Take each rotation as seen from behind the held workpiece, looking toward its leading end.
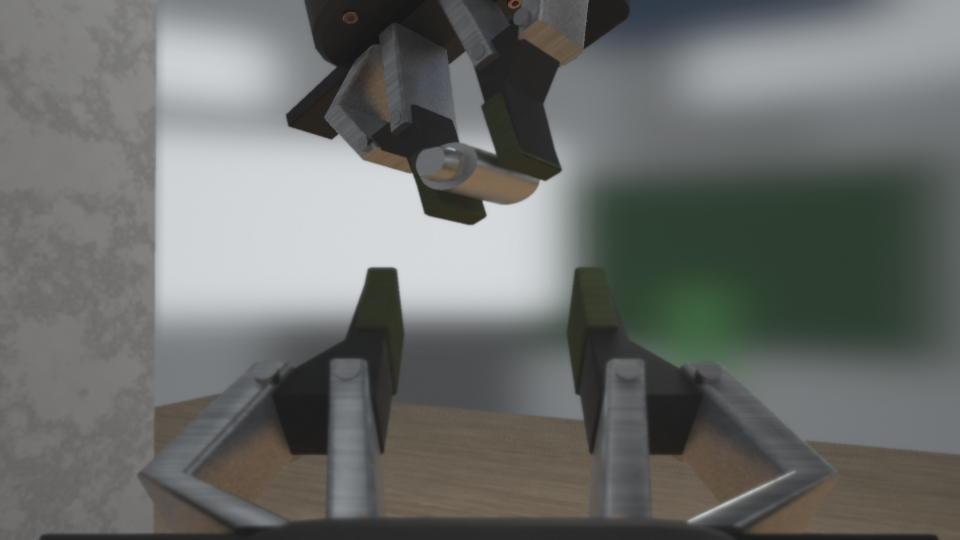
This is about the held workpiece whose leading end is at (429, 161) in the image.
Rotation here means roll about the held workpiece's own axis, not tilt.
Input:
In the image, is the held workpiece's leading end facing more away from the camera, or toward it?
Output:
toward
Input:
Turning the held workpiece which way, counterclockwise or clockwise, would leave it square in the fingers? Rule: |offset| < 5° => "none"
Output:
clockwise
